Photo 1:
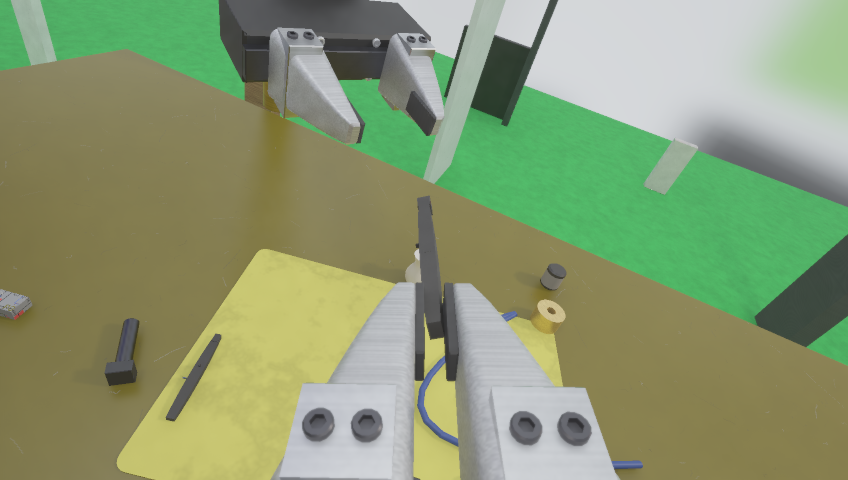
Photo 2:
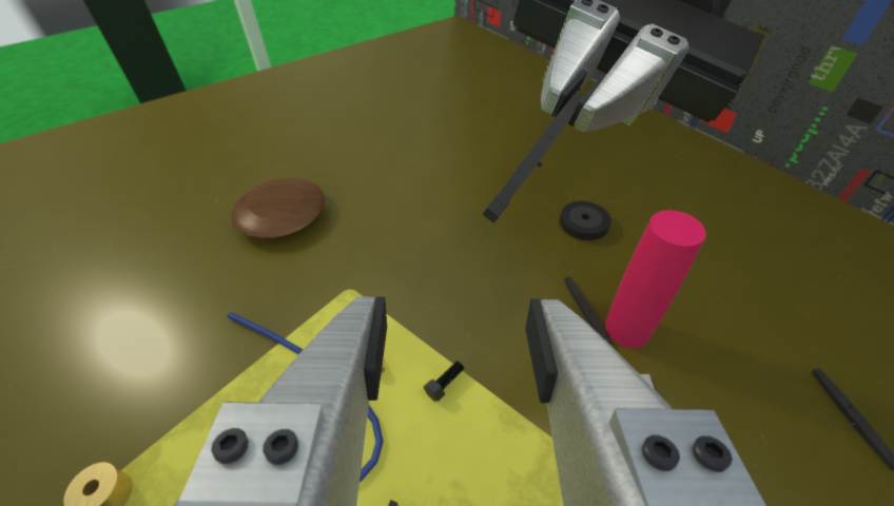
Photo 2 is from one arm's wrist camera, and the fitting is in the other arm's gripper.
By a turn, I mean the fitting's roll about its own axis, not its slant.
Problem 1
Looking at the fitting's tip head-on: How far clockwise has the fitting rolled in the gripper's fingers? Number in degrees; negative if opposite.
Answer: 13
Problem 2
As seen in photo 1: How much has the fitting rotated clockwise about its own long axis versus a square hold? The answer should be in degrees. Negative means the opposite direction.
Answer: -13
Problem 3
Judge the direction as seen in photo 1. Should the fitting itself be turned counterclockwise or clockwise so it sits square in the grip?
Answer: Clockwise
